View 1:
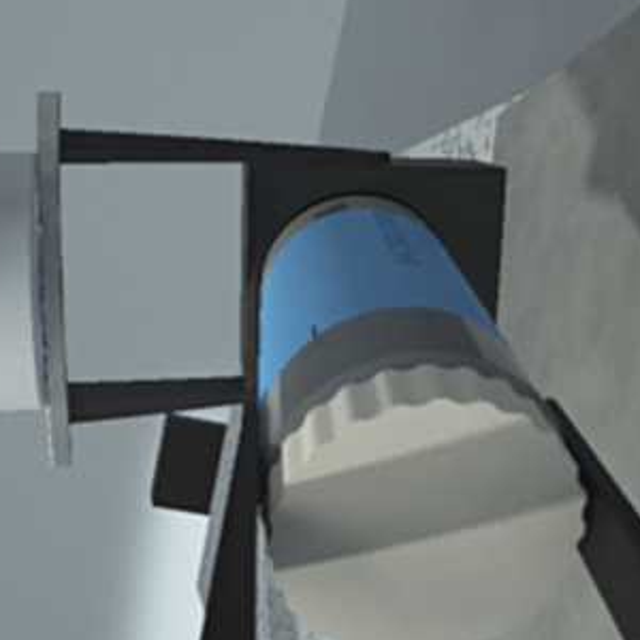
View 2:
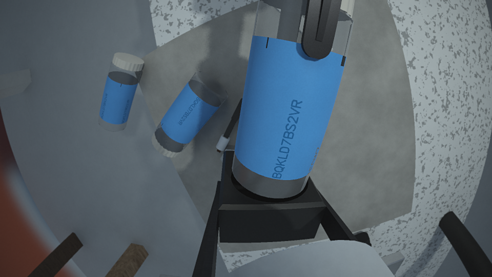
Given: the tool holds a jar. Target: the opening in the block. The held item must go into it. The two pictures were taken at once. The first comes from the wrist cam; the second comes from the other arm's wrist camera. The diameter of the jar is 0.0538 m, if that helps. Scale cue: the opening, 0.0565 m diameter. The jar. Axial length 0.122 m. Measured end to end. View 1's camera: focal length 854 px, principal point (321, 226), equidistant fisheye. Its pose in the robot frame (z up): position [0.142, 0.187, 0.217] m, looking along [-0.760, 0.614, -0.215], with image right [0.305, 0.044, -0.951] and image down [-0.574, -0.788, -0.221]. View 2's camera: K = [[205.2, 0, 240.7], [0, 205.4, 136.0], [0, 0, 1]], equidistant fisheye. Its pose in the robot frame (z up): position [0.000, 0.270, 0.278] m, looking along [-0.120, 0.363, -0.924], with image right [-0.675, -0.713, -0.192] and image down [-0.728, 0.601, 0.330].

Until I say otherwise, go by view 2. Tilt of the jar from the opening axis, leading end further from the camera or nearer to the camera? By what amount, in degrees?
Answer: further, 3.2°
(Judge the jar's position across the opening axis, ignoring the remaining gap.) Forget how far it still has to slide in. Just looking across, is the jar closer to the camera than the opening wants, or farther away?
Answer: closer
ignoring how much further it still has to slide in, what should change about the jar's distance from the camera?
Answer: make it farther
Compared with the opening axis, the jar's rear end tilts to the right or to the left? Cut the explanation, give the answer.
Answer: right
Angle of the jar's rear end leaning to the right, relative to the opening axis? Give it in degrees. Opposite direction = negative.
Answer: 7.0
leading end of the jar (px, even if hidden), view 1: (355, 286)
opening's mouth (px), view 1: (356, 287)
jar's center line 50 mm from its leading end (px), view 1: (376, 357)
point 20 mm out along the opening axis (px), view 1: (370, 304)
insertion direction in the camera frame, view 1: [-0.14, -0.16, 0.98]
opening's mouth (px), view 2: (270, 177)
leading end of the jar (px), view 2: (269, 174)
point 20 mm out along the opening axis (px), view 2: (273, 152)
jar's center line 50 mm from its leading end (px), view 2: (286, 107)
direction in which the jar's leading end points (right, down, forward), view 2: [-0.15, 0.88, 0.45]
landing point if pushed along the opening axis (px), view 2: (268, 178)
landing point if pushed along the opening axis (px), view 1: (353, 283)
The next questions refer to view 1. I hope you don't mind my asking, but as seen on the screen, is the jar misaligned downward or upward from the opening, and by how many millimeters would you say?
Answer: Upward, 1 mm
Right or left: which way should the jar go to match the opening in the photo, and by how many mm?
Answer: Right, 1 mm
